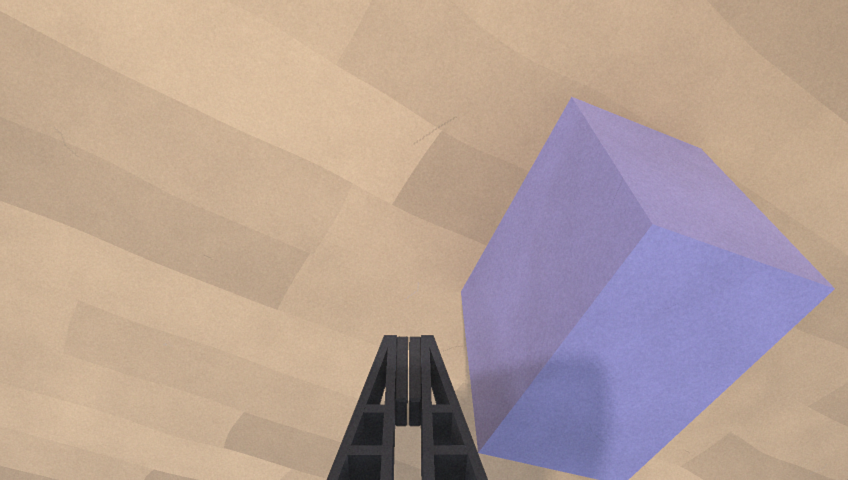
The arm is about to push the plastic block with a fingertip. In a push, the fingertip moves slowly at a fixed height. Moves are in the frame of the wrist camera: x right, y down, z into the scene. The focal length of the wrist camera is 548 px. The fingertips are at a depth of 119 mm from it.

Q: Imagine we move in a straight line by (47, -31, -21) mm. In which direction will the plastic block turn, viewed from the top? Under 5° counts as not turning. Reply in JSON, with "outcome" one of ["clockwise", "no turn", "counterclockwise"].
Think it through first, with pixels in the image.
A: The push goes from (408, 348) to (668, 197).
In the image, it goes mostly right.
The center of mass is at (597, 290). Projected to the push's height, it's at (610, 322).
The push's line passes above the center of mass.
Pushing right, above the center of mass, turns it clockwise.
Answer: {"outcome": "clockwise"}

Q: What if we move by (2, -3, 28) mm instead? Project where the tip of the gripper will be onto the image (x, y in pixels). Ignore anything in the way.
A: (418, 317)

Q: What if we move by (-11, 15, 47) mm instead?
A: (376, 367)
